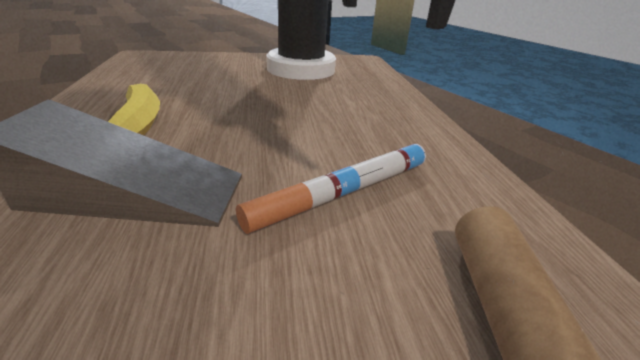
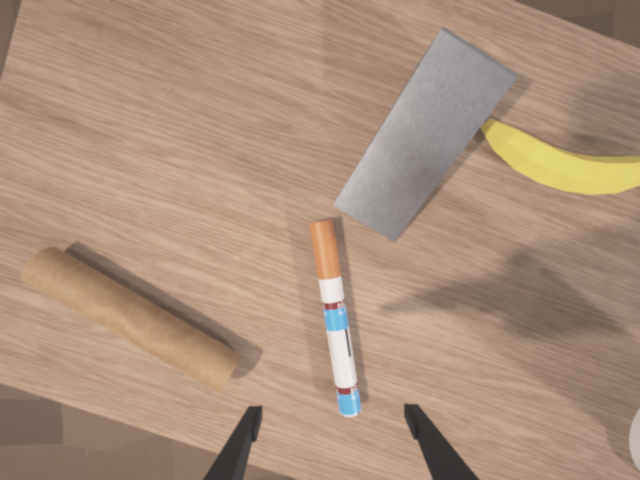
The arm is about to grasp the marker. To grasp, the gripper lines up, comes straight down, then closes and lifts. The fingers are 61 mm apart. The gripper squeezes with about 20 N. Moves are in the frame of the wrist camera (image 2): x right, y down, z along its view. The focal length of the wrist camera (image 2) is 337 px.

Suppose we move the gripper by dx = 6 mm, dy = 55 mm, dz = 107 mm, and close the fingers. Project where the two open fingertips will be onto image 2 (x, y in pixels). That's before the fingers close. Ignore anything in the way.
[294, 412] and [376, 411]

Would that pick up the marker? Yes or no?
No

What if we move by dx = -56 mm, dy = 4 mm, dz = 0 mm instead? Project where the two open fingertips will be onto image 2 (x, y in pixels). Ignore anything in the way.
[132, 420] and [273, 418]

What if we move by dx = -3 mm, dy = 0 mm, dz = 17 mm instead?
[262, 393] and [388, 391]
